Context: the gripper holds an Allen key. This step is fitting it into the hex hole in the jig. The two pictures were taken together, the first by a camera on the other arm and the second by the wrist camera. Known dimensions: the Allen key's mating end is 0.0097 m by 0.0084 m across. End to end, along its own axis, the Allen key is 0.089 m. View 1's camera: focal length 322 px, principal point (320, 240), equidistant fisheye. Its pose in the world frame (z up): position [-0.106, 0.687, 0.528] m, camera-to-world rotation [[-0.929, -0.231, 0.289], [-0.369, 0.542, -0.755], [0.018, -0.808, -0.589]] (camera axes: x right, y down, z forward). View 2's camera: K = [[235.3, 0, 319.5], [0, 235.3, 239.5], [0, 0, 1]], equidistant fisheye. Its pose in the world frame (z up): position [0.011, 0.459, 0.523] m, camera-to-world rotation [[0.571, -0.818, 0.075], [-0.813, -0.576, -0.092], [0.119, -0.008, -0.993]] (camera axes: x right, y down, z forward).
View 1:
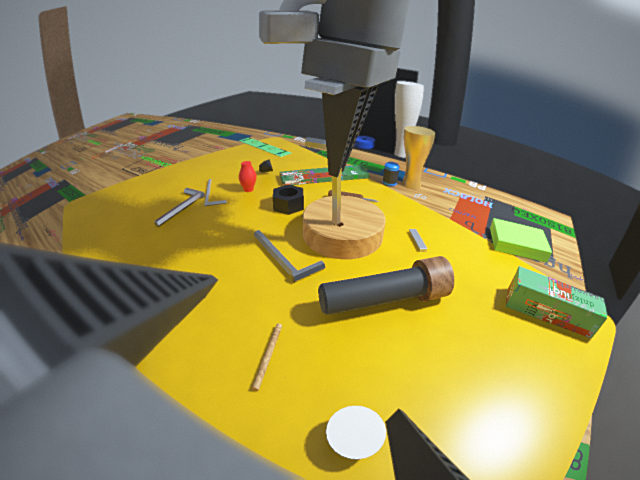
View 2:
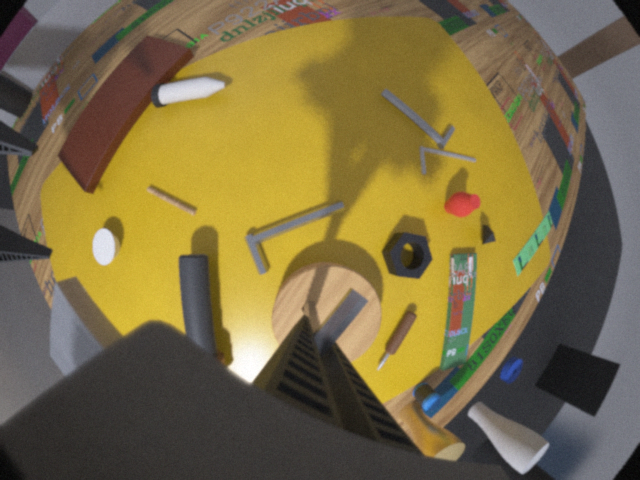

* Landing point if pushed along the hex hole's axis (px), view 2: (310, 305)
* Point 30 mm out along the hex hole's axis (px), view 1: (340, 198)
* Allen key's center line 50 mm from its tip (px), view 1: (336, 179)
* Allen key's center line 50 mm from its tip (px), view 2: (312, 324)

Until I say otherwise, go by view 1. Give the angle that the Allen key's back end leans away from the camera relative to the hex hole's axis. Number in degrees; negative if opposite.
-3.9

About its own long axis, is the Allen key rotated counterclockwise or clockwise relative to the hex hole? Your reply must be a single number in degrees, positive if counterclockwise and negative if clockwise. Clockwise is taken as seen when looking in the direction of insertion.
-3.5
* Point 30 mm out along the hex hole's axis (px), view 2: (311, 321)
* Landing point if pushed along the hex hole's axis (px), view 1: (336, 223)
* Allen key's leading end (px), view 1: (336, 222)
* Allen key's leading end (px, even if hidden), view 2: (310, 306)
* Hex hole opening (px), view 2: (308, 308)
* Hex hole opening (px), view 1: (338, 223)
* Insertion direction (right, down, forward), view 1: [-0.02, 0.81, 0.59]

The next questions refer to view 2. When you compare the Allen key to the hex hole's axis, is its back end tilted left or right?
Left

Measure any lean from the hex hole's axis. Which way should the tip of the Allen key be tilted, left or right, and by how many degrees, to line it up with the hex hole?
Left, 2.2 degrees
